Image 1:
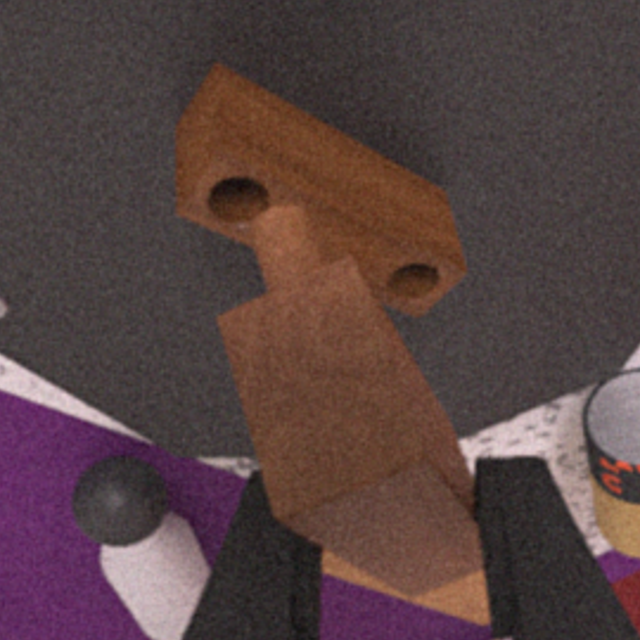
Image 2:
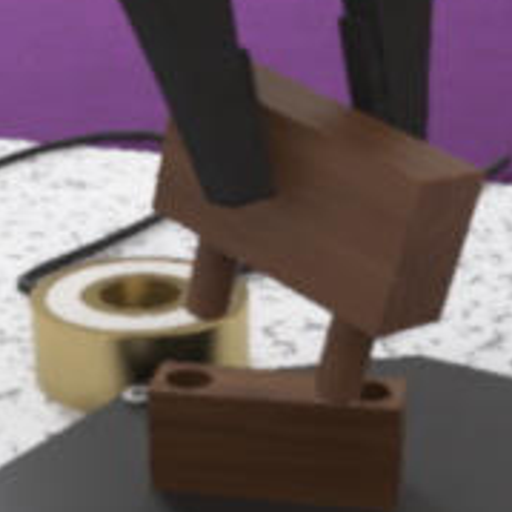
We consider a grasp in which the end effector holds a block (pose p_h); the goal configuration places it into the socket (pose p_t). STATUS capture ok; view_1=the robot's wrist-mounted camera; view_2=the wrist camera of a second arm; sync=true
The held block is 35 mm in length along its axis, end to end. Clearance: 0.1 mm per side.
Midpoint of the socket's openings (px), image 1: [333, 245]
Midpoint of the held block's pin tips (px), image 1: [322, 284]
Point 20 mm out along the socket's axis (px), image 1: [352, 368]
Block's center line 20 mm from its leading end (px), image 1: [372, 422]
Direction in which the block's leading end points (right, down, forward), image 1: [-0.33, -0.85, 0.41]
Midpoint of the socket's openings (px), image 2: [277, 384]
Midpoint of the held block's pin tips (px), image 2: [267, 352]
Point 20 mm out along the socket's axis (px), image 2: [278, 255]
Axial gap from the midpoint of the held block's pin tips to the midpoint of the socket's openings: 5.9 mm
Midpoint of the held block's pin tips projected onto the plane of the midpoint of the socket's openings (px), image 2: [267, 389]
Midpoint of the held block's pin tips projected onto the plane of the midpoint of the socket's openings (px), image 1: [317, 251]
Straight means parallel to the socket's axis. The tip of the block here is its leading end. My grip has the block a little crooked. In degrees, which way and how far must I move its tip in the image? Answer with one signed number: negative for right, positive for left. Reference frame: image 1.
-10°
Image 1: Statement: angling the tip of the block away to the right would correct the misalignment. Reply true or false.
true
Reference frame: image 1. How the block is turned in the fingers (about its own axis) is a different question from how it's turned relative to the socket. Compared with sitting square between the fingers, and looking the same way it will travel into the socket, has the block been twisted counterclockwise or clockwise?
counterclockwise
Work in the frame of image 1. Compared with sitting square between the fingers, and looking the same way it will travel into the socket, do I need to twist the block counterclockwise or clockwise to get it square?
clockwise
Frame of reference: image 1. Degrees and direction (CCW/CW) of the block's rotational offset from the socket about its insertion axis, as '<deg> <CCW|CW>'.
33 CW
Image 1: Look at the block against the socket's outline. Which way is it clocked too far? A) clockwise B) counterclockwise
A
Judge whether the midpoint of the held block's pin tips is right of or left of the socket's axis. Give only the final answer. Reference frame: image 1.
Left
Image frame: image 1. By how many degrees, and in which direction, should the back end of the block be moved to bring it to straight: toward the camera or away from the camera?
8°, toward the camera
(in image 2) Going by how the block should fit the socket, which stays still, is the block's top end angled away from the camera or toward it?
The top end is angled 2 degrees toward the camera.
